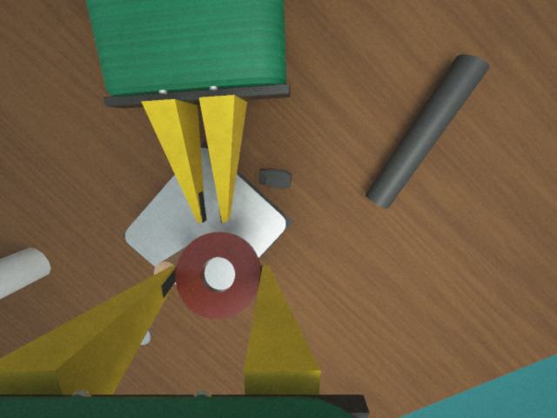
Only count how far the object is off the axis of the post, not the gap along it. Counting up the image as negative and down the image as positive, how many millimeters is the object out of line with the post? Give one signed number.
-3 mm

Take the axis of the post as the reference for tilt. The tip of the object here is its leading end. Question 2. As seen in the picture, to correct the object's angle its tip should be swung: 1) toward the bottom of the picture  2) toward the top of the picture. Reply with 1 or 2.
2

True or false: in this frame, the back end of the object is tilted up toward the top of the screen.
True

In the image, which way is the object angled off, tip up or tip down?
Tip down

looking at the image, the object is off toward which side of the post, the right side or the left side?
the right side

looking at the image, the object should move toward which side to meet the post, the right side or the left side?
the left side

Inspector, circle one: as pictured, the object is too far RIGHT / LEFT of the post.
Right
